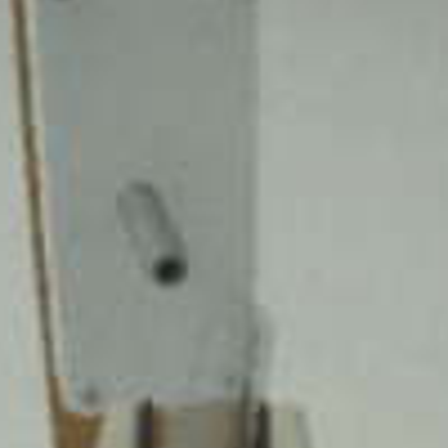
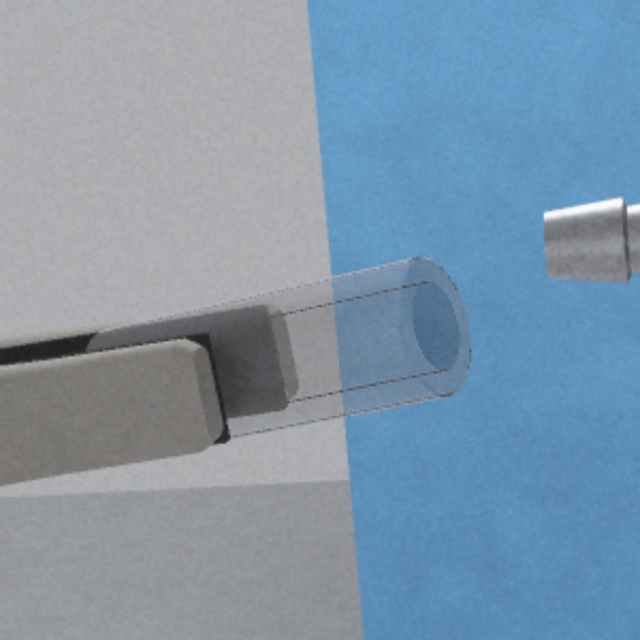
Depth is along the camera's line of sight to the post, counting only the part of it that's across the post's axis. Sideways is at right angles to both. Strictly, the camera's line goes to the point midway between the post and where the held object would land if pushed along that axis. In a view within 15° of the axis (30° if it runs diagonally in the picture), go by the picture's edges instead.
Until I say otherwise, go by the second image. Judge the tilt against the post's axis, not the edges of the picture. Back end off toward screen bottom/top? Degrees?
Toward screen bottom, 7.8°
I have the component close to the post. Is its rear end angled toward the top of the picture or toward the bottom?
Bottom
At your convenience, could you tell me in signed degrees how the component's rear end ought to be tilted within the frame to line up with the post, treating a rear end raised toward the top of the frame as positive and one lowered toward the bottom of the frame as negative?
+7.8°
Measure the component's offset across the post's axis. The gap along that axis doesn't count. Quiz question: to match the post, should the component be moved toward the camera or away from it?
Away from it
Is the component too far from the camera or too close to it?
Too close to the camera, by 7.0 mm.
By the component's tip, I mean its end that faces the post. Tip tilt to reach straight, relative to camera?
22.6° away from the camera.
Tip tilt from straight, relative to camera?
22.6° toward the camera.
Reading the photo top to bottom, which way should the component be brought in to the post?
Toward the top
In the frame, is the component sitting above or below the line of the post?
Below
